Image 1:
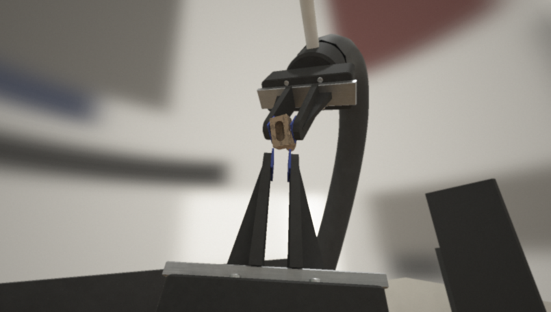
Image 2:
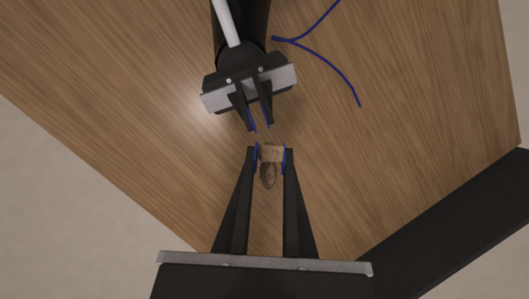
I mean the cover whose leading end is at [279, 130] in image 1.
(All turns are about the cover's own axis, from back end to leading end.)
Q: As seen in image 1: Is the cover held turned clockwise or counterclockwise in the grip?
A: counterclockwise

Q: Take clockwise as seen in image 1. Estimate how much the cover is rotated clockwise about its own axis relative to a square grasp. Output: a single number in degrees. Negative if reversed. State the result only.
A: -13

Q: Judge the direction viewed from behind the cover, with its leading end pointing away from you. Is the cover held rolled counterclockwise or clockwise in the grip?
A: clockwise

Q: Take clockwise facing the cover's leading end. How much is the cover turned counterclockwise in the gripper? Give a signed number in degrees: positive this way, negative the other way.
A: 13
